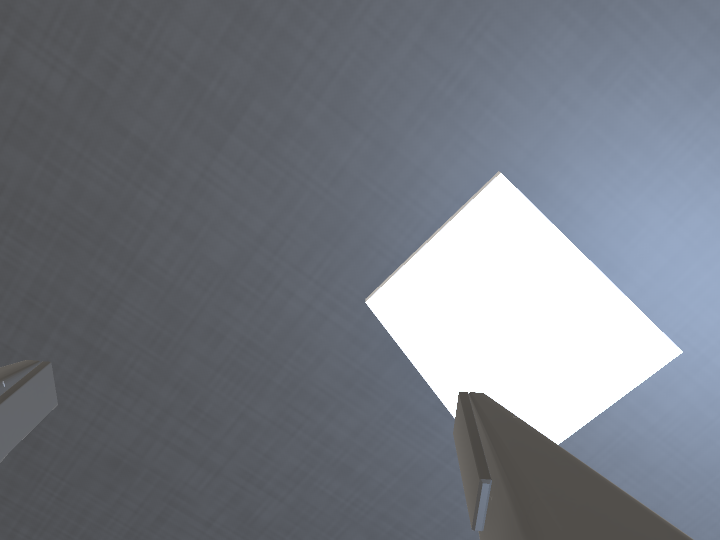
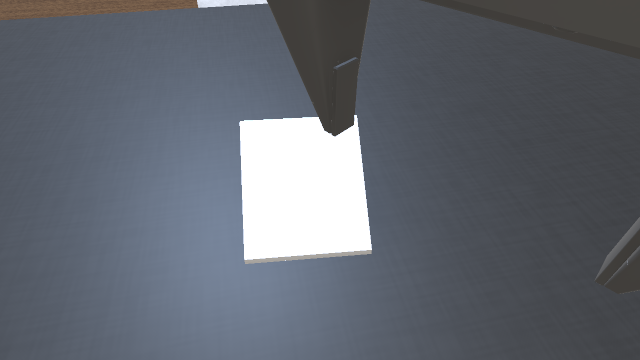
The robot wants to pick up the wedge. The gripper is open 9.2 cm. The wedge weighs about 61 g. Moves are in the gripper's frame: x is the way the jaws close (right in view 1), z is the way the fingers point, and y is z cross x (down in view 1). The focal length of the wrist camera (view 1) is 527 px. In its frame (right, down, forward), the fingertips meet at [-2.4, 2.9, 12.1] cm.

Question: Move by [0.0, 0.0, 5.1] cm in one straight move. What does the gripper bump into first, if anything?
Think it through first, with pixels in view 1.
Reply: Path of the gripper's tip: [253, 397] to [291, 307]
Height above the table: 5.5 cm to 0.4 cm
After 3.4 cm, a finger hits the wedge at [458, 362].
Answer: The wedge

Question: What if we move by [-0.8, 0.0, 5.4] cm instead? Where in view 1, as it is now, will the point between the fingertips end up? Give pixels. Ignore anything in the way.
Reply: [269, 302]

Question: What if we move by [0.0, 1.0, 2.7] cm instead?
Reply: [276, 374]

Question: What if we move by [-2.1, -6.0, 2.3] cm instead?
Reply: [186, 114]

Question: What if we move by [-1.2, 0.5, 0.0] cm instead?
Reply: [201, 412]

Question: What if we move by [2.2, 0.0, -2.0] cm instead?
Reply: [344, 465]

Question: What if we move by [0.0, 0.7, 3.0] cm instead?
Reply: [278, 359]

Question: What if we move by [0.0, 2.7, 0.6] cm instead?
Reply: [260, 476]
